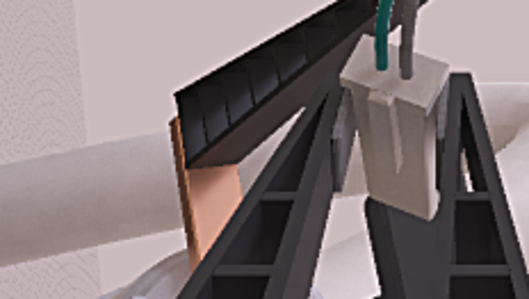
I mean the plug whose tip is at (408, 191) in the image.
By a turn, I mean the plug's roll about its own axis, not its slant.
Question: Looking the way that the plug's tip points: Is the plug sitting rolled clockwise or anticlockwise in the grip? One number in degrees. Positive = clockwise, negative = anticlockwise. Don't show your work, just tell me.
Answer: 22
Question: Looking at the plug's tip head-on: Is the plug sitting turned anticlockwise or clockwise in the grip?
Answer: Anticlockwise
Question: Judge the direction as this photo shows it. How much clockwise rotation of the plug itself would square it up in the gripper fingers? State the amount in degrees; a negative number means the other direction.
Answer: -22
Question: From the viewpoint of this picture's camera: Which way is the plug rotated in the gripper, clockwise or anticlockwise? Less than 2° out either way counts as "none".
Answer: Clockwise
